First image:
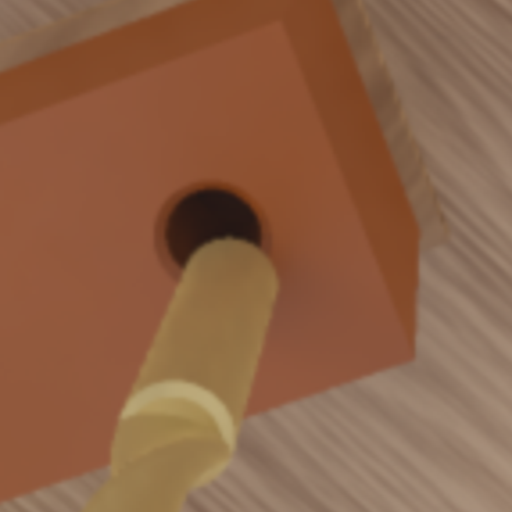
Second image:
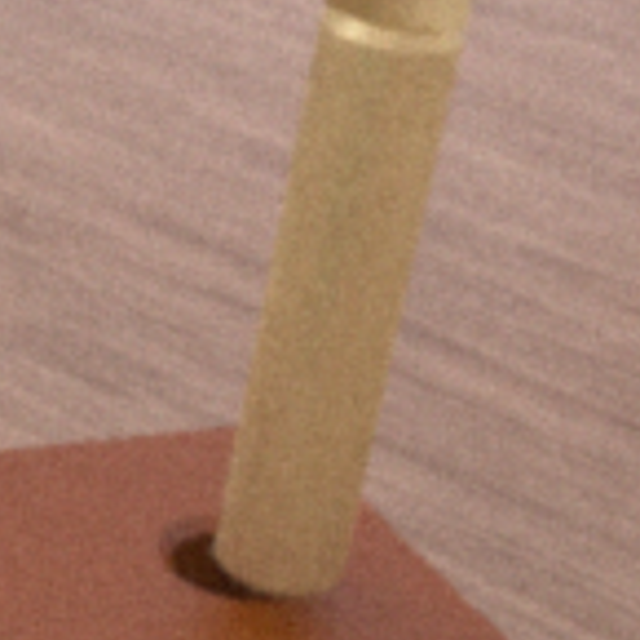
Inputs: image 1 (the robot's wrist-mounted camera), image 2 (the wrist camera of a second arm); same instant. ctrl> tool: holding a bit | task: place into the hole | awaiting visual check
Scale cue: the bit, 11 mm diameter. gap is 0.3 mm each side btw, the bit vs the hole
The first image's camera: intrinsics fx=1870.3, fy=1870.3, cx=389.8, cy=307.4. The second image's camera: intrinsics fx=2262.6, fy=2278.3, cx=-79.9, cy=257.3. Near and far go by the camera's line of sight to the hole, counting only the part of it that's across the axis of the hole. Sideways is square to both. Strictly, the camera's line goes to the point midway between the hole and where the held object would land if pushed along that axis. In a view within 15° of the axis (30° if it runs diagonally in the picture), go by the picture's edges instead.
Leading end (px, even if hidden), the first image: [231, 280]
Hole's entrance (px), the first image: [212, 238]
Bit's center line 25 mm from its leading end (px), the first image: [206, 352]
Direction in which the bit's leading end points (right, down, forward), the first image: [0.03, -0.31, 0.95]
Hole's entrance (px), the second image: [236, 557]
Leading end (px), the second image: [276, 569]
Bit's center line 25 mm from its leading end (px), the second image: [332, 304]
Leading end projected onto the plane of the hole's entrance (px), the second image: [271, 589]
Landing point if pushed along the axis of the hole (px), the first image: [233, 275]
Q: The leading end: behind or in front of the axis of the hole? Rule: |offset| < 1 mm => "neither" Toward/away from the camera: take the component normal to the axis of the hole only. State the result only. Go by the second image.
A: In front
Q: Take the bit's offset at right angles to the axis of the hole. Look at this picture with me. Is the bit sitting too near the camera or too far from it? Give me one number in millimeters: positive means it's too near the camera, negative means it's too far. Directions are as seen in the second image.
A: +3.8 mm
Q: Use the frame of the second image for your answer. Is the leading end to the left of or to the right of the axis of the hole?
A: Right
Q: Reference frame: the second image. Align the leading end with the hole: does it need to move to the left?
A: Yes
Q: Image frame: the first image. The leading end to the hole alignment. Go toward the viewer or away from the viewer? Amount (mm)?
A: 3.4 mm toward
